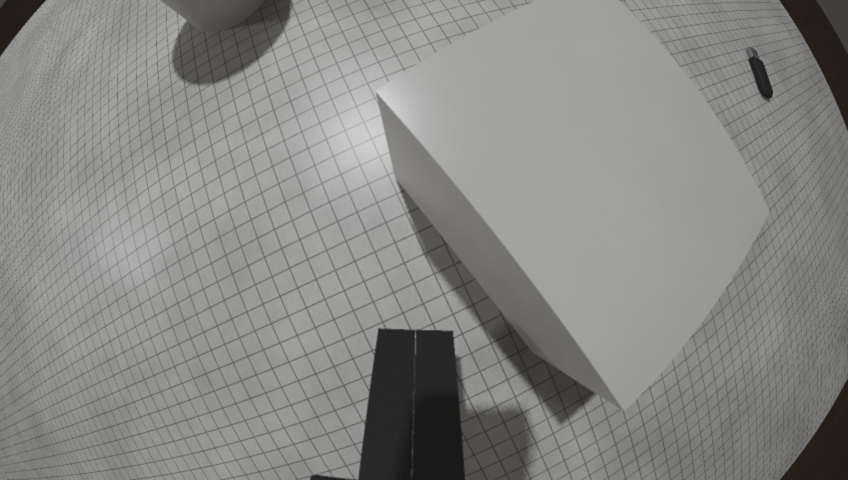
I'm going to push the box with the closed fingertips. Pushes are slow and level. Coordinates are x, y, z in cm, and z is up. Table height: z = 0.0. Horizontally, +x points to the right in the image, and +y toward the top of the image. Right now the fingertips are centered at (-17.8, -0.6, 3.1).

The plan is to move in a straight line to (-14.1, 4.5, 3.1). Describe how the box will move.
It slides, and turns clockwise by about 10° (seen from above).
